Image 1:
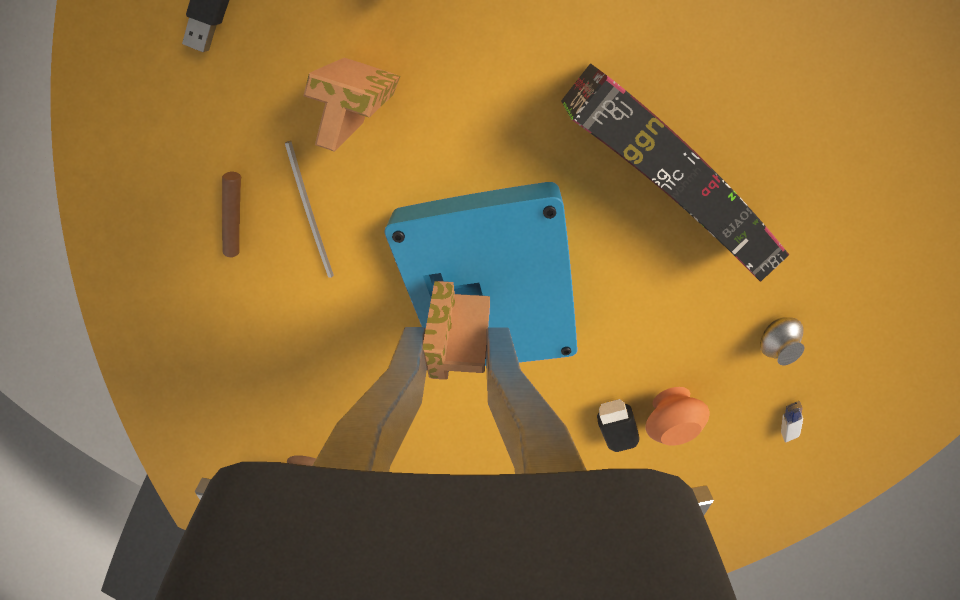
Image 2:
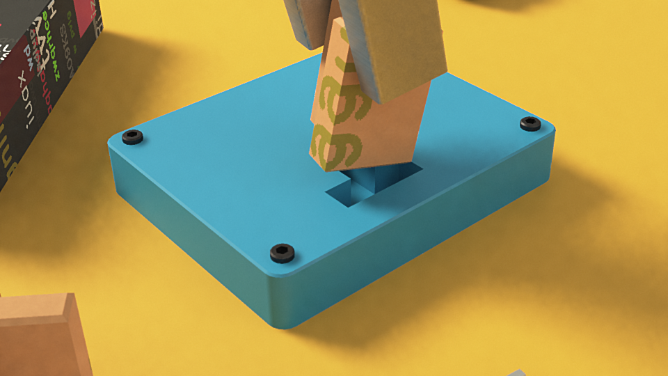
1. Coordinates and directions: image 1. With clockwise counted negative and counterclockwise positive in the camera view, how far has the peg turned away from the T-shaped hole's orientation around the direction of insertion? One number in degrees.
-12°
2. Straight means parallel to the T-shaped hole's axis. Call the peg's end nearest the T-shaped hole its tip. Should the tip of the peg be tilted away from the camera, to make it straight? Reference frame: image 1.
Yes
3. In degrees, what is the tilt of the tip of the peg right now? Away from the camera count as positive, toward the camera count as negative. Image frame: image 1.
-12°
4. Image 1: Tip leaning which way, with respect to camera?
Toward the camera.
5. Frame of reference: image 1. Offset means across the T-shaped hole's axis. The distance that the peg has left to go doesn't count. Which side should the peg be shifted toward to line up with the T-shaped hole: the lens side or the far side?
the far side
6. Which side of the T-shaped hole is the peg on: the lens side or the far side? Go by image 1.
the lens side
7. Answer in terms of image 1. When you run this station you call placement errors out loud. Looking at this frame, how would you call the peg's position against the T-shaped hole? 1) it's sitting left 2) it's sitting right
2
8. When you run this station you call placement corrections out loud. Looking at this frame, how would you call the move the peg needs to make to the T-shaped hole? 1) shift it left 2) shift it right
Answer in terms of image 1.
1
